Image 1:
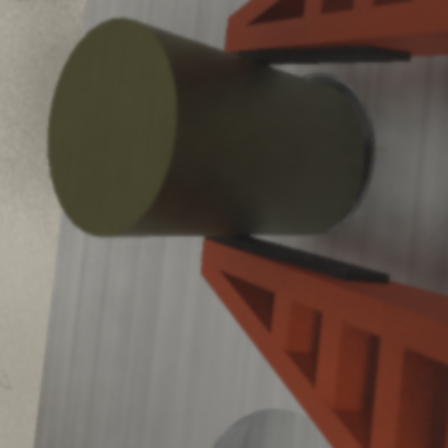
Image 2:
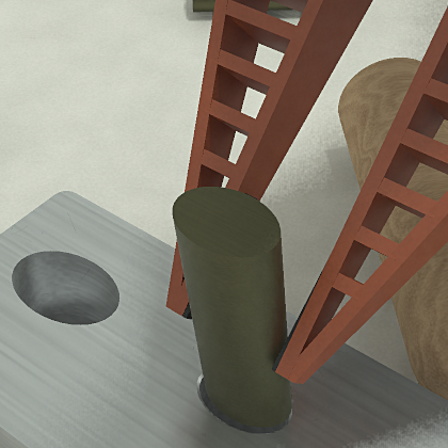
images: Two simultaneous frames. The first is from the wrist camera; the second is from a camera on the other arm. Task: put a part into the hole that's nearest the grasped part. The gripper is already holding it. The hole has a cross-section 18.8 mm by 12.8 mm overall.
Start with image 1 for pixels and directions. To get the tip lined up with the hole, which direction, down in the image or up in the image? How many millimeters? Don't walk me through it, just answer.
Up, 0.8 mm
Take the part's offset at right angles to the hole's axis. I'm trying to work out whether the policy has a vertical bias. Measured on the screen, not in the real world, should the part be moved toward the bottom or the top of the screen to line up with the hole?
Top
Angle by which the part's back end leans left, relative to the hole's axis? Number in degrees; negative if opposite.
+7
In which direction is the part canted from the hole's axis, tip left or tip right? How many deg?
Right, 7°
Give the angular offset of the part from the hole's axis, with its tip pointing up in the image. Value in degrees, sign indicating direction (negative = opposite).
-2
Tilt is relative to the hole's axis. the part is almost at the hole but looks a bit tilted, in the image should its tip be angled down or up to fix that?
its tip should be angled up.
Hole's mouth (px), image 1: (315, 152)
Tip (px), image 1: (312, 159)
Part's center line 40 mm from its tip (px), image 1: (154, 133)
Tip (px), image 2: (247, 393)
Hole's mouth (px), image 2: (243, 398)
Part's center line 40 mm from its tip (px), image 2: (229, 255)
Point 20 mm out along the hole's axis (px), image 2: (246, 327)
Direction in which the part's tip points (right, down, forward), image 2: [0.11, 0.64, 0.76]
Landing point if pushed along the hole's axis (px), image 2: (247, 399)
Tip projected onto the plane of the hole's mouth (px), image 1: (315, 159)
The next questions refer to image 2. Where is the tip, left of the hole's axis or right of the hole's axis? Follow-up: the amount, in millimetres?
Right, 0.7 mm
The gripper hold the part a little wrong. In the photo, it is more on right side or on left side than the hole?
Right side
